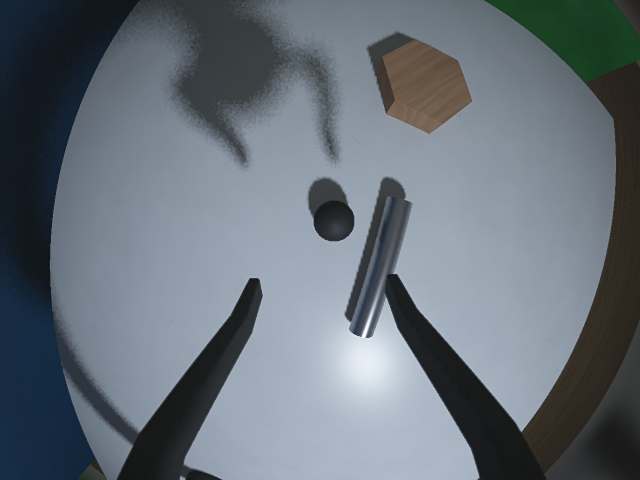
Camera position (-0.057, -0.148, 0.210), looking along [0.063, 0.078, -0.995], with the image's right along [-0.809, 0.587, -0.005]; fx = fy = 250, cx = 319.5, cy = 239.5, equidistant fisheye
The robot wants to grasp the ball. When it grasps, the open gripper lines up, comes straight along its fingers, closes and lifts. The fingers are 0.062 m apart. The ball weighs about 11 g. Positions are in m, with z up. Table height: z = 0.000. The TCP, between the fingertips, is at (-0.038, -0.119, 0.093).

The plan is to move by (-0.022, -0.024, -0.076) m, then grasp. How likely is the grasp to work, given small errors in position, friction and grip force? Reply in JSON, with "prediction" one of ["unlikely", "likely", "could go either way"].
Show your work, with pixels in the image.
Open fingertips: (288, 219) and (367, 217)
Their height above the table: 0.016 m
Way in: clear.
The fingers overlap it by 0.017 m from their tips.
Width at the pads: 0.032 m
Once gripped, the pads press on it head-on.
Weight: about 11 g
Center of mass: (334, 220)
The pads can hold that.
Answer: {"prediction": "likely"}

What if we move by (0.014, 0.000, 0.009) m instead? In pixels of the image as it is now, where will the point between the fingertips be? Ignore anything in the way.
(298, 310)

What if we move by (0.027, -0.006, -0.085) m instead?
(291, 270)

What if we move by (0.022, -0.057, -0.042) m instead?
(245, 217)

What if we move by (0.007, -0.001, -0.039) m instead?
(313, 275)
